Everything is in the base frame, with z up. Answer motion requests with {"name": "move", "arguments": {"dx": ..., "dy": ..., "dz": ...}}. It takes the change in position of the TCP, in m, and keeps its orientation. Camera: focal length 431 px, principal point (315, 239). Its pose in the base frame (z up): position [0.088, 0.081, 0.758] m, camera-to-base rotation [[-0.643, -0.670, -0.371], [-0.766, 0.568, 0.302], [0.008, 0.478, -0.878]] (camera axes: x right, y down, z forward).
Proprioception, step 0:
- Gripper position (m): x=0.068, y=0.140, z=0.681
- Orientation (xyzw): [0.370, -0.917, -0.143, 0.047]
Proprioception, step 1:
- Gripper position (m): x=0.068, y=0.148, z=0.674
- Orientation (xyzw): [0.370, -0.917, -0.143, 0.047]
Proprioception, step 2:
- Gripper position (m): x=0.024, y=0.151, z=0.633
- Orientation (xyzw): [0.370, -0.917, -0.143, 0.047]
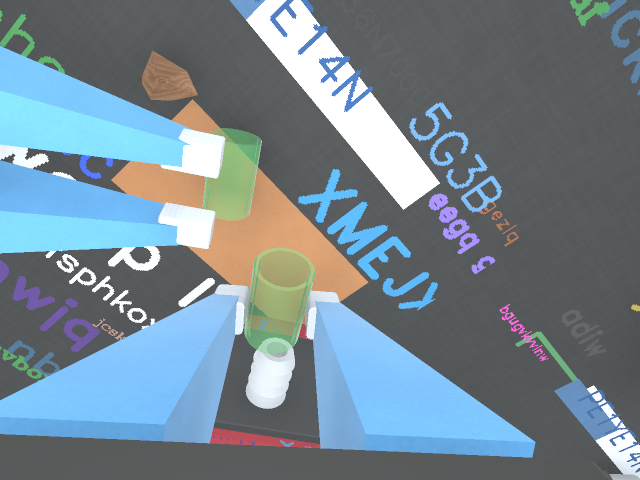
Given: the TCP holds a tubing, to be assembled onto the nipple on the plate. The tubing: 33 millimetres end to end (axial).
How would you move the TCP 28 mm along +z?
{"name": "move", "arguments": {"dx": 0.000, "dy": 0.000, "dz": 0.028}}

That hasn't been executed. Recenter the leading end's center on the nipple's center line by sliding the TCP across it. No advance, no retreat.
{"name": "move", "arguments": {"dx": -0.003, "dy": -0.002, "dz": -0.003}}

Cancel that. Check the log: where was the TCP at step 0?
x=0.068, y=0.140, z=0.681
